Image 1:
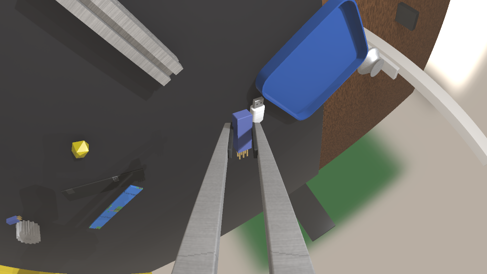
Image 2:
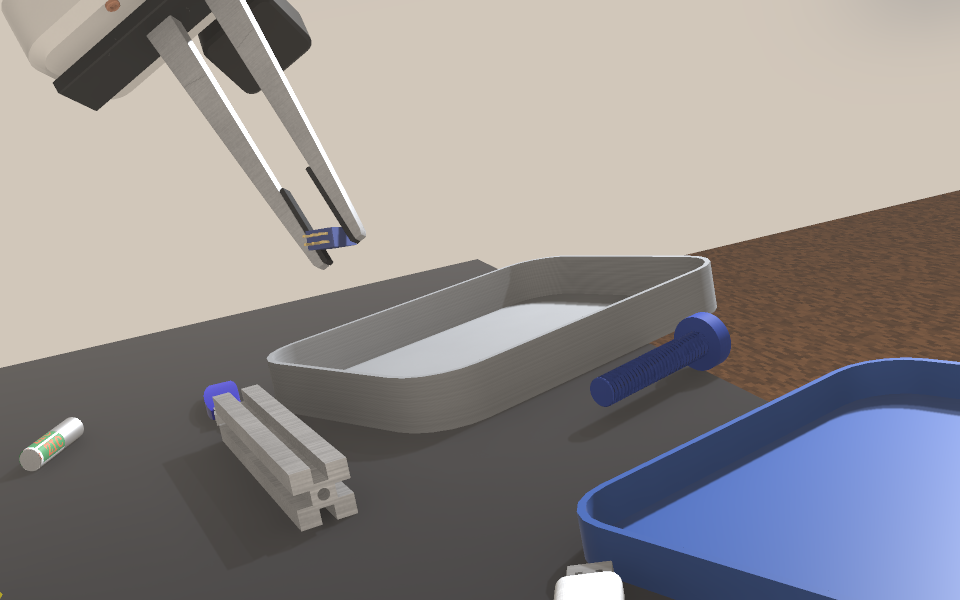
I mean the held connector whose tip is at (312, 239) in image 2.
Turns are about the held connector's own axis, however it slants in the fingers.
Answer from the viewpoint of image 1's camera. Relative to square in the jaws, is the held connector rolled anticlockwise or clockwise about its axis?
Anticlockwise

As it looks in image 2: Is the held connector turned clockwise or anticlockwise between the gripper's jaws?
Clockwise
